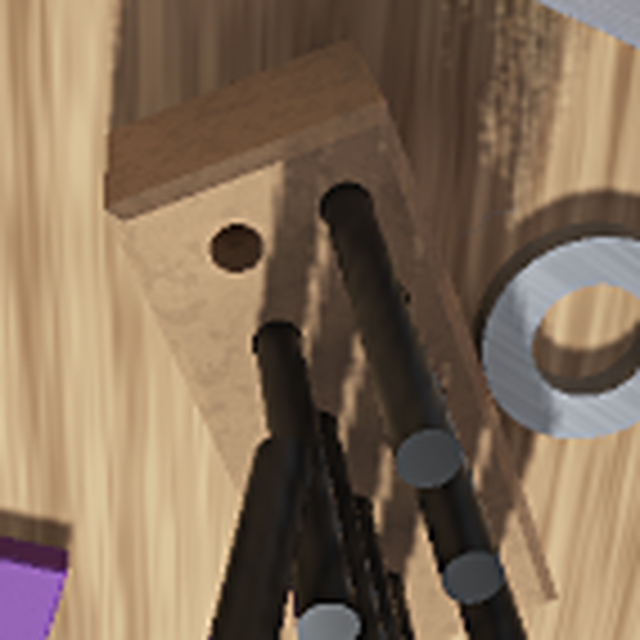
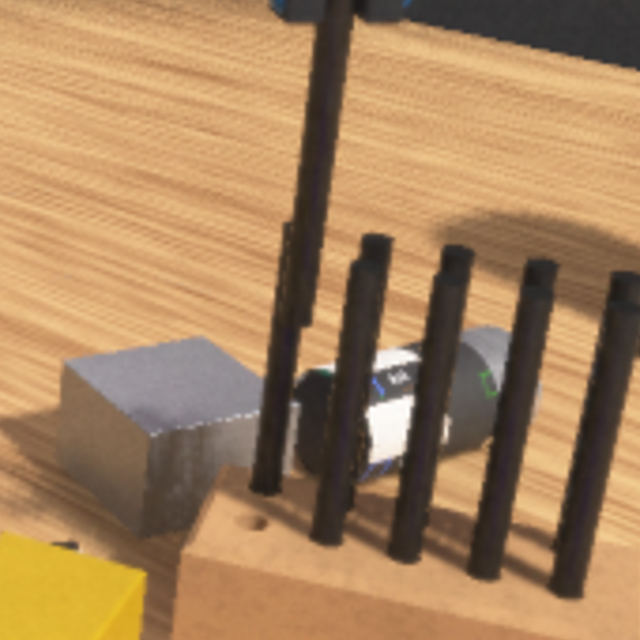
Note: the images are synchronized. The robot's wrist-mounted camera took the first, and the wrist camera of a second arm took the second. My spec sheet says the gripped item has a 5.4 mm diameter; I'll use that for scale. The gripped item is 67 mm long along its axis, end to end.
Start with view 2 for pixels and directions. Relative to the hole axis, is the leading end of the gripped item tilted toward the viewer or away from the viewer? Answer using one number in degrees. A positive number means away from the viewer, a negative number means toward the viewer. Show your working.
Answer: If it were straight, the gripped item would be seen about 66° from end-on
It's seen about 52° from end-on
Its rear end leans 66 - 52 = 14° toward the viewer, so its leading end points away from the viewer
Final answer: 14
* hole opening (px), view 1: [236, 248]
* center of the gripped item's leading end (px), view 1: [283, 460]
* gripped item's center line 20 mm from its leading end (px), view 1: [248, 619]
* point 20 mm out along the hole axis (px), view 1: [249, 330]
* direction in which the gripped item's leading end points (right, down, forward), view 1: [0.21, -0.56, 0.80]
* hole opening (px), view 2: [251, 522]
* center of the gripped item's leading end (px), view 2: [296, 319]
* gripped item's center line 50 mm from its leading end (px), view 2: [329, 59]
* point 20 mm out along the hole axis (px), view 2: [264, 422]
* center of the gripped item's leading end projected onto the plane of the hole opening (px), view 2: [269, 523]
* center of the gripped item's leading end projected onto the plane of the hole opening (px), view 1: [252, 268]
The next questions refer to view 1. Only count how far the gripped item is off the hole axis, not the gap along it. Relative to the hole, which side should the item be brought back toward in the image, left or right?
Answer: Left
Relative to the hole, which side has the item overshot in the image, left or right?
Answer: Right
